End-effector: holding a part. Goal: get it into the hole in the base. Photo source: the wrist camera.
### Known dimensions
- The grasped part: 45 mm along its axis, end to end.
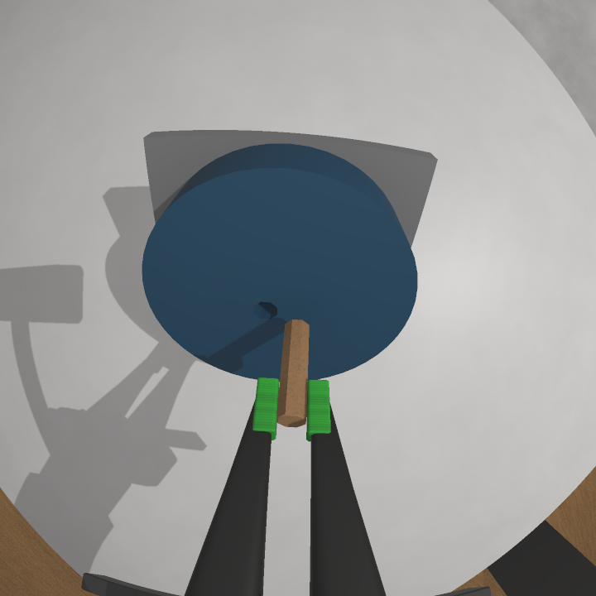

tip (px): (297, 327)
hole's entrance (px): (265, 310)
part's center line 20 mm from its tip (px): (294, 364)
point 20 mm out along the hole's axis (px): (261, 344)
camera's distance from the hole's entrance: 15.3 cm
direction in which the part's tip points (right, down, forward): [0.04, -0.70, 0.71]
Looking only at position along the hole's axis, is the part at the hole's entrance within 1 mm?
no
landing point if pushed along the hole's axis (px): (297, 313)
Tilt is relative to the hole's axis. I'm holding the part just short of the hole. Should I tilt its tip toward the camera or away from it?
Away from the camera.
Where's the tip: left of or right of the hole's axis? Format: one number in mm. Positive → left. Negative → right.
-15
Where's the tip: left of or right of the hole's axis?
right
